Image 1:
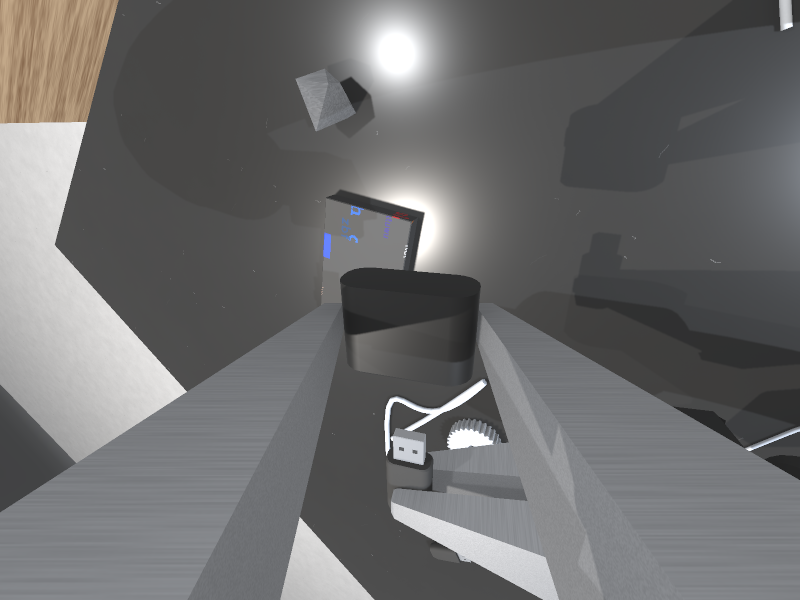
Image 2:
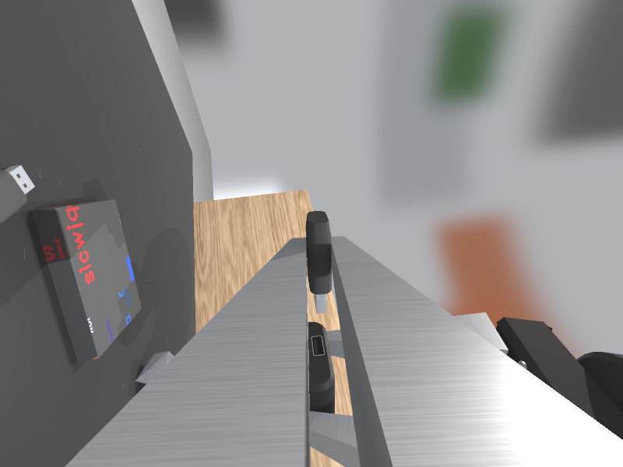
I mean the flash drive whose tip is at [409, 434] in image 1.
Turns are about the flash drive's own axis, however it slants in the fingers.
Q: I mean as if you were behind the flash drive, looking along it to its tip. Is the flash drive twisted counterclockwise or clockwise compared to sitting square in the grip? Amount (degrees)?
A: 4 deg counterclockwise

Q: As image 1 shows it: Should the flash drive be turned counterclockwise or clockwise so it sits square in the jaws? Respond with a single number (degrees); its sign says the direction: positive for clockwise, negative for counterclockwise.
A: -4

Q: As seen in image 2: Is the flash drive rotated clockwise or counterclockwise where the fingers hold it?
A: counterclockwise

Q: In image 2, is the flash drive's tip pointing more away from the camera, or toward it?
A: away

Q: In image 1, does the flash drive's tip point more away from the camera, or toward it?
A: toward

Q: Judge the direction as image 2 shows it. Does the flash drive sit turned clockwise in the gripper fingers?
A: no
